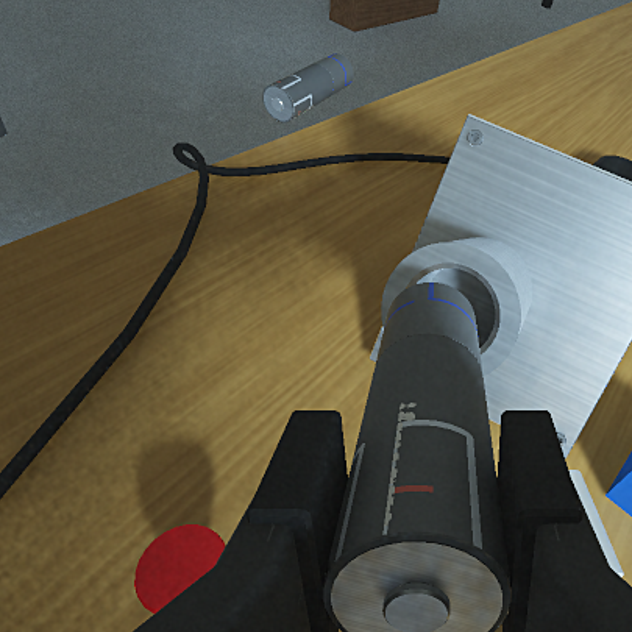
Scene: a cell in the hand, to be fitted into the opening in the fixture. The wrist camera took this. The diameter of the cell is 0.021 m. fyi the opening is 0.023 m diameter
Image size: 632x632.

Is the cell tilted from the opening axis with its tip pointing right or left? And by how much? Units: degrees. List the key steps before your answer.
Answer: Tip at (431, 322)
50 mm back along its center line: (423, 473)
If it were straight, that would be at (342, 389)
The difference has a component of 72.8 px right
At about 6.63 px/mm, that's 72.8 / 6.63 = 11.0 mm
Its tail end leans asin(11.0 / 50) = 13° that way, so its tip points left
=> Left, 13°
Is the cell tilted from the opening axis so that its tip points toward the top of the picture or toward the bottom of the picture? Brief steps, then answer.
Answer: Tip at (431, 322)
50 mm back along its center line: (423, 473)
If it were straight, that would be at (342, 389)
The difference has a component of 84.8 px toward the bottom of the picture
At about 6.56 px/mm, that's 84.8 / 6.56 = 12.9 mm
Its tail end leans asin(12.9 / 50) = 15° that way, so its tip points toward the top of the picture
=> Up
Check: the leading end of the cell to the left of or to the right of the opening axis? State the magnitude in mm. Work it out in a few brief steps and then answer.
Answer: Tip at (431, 322), opening at (448, 314)
Gap along the axis ≈ 7.8 mm
Pushed straight in, it lands at (439, 317)
Its miss has a component of 10.0 px left
Scale that way ≈ 3.89 px/mm
Offset = 10.0 / 3.89 = 2.6 mm
=> Left, 2.6 mm
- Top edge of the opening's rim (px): (449, 268)
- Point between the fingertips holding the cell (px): (422, 482)
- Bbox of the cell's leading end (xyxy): [386, 281, 475, 361]
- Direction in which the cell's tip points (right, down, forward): [0.00, -0.43, 0.90]
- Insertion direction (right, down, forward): [0.23, -0.18, 0.96]
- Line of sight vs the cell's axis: 26°
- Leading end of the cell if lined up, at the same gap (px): (441, 320)
